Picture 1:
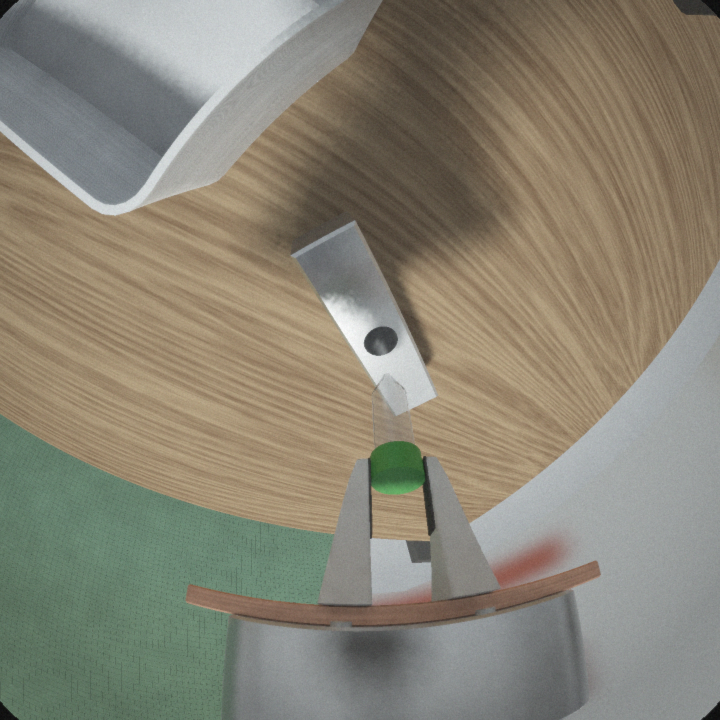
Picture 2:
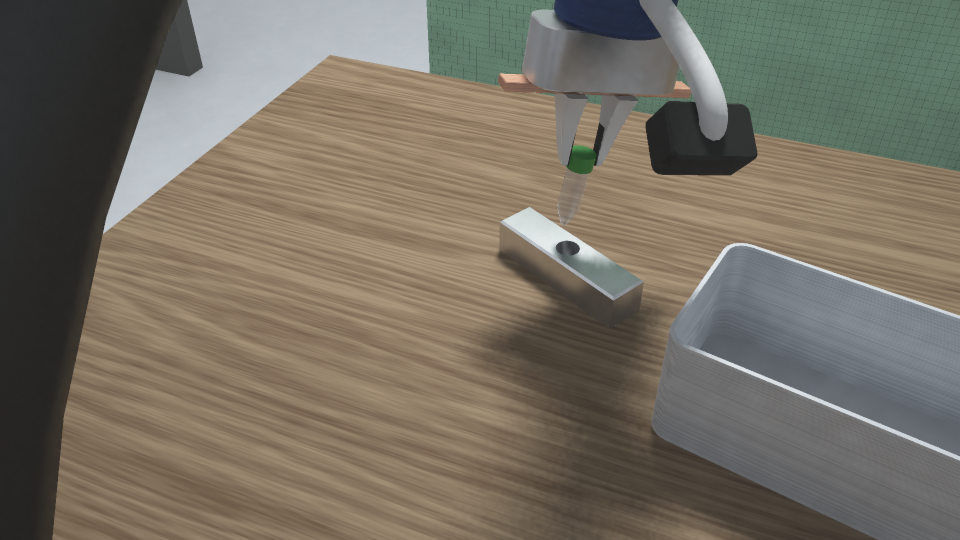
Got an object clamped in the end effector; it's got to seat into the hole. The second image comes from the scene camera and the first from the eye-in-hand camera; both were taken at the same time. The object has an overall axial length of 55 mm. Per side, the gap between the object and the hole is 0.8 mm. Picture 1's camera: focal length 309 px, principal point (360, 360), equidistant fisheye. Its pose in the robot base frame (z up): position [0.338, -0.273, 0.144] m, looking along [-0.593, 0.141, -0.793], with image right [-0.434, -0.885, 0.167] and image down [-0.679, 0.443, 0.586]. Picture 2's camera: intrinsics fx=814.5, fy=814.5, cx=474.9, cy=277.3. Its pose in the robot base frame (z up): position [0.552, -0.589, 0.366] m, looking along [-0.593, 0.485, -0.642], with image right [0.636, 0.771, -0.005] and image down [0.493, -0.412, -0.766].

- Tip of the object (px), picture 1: (386, 376)
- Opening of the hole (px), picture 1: (380, 341)
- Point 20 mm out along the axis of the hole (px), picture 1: (391, 367)
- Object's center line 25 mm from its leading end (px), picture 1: (391, 415)
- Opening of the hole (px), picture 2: (567, 248)
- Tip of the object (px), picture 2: (563, 223)
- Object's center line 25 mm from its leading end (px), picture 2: (571, 192)
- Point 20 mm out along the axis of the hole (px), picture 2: (569, 224)
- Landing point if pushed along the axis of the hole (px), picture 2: (562, 238)
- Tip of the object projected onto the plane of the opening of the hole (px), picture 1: (380, 359)
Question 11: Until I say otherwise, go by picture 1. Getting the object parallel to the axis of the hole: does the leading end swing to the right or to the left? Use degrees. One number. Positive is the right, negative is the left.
-9
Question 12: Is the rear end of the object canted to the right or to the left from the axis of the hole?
Left
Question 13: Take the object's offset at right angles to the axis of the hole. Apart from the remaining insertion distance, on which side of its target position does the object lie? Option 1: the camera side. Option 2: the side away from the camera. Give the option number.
2
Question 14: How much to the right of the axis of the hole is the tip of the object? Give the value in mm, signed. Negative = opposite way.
-3.3
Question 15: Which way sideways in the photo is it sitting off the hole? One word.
left
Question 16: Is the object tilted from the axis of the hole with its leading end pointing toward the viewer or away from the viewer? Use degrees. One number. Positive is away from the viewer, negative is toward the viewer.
4
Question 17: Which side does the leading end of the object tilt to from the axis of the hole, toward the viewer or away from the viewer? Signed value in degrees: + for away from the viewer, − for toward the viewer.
4
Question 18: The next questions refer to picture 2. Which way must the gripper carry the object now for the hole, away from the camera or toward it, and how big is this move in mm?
Toward the camera, 9.9 mm.
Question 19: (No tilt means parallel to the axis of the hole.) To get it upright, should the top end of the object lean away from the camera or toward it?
toward
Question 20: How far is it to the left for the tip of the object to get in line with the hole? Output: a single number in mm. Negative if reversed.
-4.2
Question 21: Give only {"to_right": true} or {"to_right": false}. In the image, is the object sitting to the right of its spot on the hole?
{"to_right": false}
